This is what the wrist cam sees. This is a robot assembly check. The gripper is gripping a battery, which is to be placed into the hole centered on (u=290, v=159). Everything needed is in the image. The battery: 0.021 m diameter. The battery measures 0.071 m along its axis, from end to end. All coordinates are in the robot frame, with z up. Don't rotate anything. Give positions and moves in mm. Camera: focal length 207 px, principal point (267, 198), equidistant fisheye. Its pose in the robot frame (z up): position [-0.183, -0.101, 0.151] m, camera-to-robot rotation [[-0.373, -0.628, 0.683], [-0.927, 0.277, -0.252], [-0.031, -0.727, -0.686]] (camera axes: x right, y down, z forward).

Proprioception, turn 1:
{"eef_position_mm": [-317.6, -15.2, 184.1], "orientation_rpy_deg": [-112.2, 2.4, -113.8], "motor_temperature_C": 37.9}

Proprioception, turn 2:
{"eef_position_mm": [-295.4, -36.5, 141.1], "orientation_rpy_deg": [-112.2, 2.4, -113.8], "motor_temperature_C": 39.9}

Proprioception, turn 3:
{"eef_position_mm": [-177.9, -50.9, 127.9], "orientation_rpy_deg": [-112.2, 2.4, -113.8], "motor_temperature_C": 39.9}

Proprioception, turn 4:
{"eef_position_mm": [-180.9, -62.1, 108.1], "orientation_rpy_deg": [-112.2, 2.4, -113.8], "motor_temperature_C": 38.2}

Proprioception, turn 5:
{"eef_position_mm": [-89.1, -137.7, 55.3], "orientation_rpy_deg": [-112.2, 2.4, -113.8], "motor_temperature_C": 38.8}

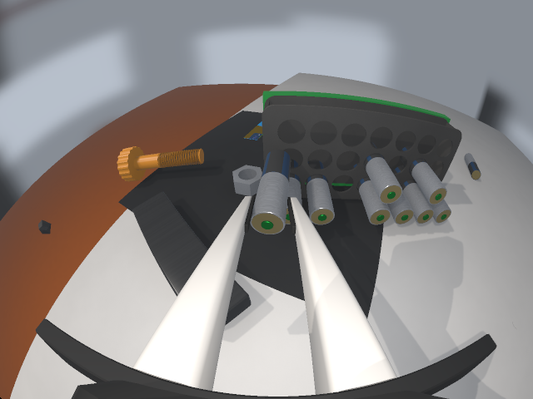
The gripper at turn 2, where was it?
[-295.4, -36.5, 141.1]
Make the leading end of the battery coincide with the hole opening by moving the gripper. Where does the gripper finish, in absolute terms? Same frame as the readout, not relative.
[-86.4, -150.5, 51.2]
